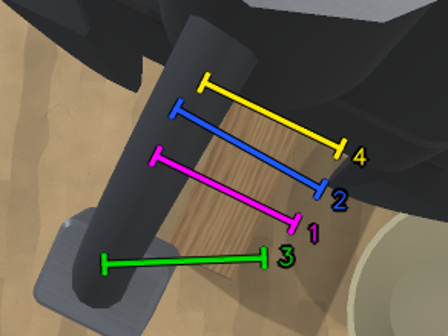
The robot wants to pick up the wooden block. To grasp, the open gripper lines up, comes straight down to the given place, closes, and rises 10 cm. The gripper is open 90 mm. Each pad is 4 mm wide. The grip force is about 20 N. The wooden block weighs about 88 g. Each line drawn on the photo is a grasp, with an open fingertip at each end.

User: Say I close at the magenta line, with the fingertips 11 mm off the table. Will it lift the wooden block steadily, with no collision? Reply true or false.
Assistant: true
